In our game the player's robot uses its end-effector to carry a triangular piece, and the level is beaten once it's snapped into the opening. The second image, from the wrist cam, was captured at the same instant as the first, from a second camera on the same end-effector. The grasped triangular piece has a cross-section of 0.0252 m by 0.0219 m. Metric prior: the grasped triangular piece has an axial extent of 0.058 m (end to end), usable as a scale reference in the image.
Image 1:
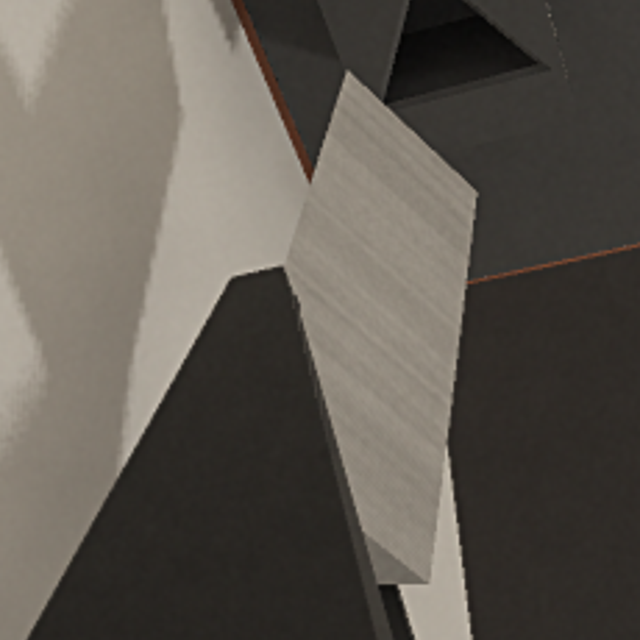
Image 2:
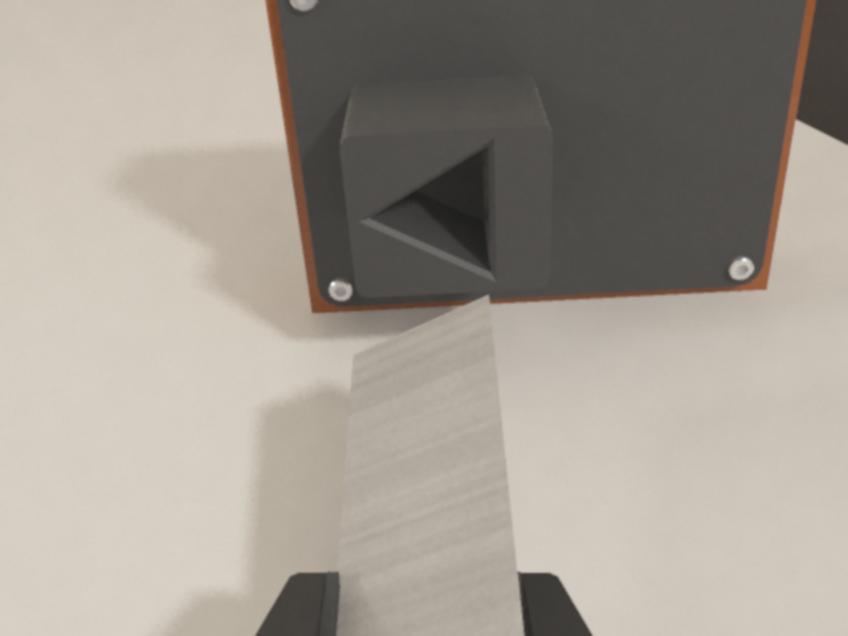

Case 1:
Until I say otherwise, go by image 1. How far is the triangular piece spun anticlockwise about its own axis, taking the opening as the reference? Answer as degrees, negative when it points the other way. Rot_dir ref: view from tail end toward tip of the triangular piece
-3
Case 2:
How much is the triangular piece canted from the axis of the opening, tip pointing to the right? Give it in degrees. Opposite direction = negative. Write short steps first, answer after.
Tip at (374,159)
30 mm back along its center line: (335,316)
If it were straight, that would be at (370,310)
The difference has a component of 36.3 px to the left
At about 8.78 px/mm, that's 36.3 / 8.78 = 4.1 mm
Its tail end leans asin(4.1 / 30) = 8° that way, so its tip points to the right
=> 8
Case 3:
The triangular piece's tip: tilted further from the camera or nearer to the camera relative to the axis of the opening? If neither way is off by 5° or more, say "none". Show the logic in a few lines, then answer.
If it were straight, the triangular piece would be seen about 35° from end-on
It's seen about 38° from end-on
Its tail end leans 38 - 35 = 3° further from the camera, so its tip points nearer to the camera
=> none
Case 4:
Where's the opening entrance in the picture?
(446,49)
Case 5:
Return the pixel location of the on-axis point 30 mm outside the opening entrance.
(455,156)
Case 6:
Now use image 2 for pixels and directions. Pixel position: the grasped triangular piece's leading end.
(441,354)
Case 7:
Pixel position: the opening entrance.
(449,216)
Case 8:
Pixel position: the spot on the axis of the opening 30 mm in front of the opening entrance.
(454,299)
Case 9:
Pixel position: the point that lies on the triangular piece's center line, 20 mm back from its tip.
(444,445)
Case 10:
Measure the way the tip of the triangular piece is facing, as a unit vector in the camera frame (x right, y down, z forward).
[-0.01, -0.65, 0.76]
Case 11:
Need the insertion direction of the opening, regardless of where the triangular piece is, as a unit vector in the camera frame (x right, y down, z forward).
[0.00, -0.54, 0.84]
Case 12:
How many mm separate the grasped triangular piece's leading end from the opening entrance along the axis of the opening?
29.8 mm
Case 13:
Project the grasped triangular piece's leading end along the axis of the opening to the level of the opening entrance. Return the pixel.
(438,266)
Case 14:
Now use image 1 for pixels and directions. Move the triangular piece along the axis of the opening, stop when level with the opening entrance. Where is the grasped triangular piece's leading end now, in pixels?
(377,52)
